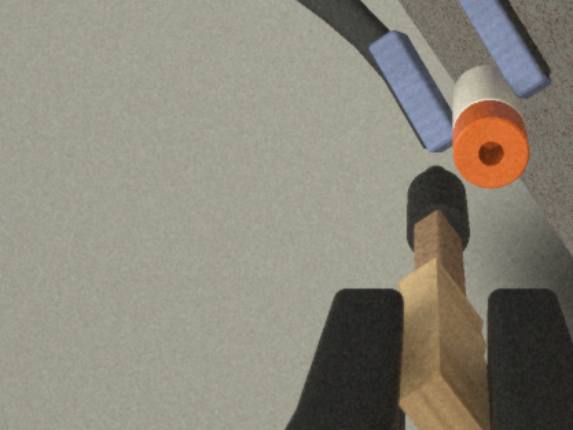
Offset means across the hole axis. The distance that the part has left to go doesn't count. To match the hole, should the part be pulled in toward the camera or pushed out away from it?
Pushed out
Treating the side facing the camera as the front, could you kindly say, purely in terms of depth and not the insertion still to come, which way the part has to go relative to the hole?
Toward the back
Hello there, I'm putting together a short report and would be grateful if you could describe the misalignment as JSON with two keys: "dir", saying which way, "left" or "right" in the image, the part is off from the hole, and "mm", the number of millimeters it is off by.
{"dir": "left", "mm": 9.9}
